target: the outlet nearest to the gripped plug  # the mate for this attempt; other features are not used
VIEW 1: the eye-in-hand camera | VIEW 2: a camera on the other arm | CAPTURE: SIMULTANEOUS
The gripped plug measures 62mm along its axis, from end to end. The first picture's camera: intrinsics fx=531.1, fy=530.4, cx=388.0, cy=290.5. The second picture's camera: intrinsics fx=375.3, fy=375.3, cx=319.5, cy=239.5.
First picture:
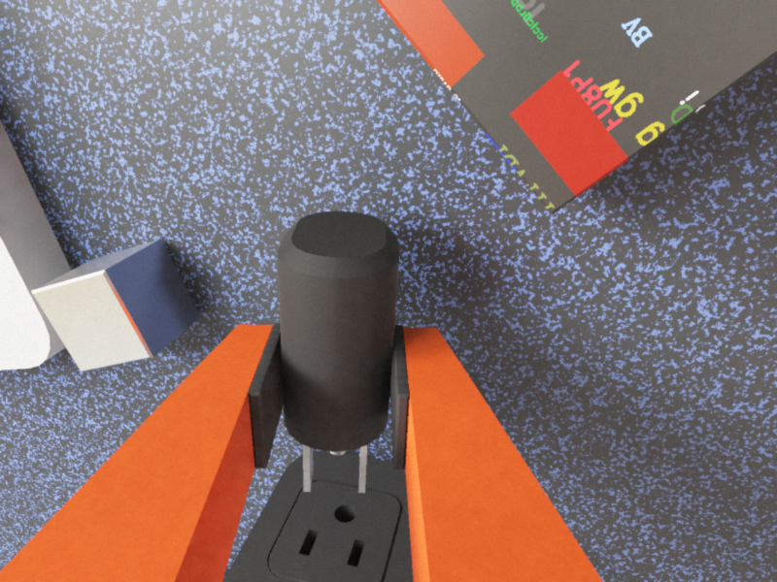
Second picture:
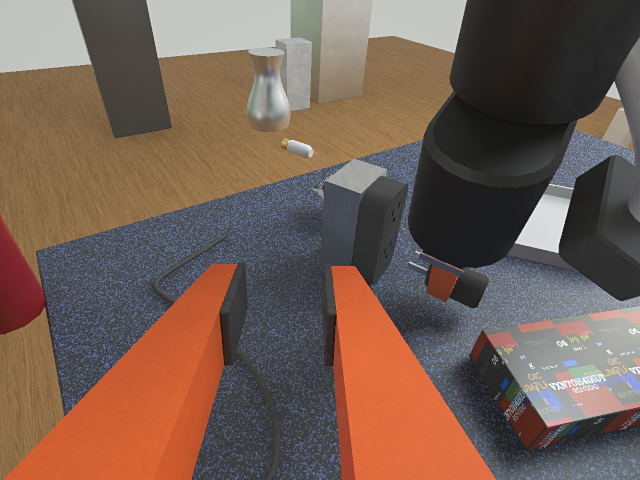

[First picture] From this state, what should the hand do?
Twist the gripped plug 14° clockwise, as seen from its back end. Then push it straight in.
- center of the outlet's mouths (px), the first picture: (338, 531)
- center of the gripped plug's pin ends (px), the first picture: (336, 467)
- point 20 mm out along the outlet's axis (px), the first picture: (336, 474)
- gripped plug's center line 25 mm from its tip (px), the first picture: (338, 384)
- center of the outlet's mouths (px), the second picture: (386, 252)
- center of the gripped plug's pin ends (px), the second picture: (410, 262)
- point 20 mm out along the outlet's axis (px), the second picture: (408, 261)
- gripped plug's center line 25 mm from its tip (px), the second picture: (438, 274)
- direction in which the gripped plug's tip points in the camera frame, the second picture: [-0.82, -0.38, 0.42]
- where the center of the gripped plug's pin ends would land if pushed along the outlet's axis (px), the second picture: (386, 252)
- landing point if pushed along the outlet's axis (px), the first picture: (338, 530)
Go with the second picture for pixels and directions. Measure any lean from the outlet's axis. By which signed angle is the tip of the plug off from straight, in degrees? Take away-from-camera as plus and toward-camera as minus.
+2°
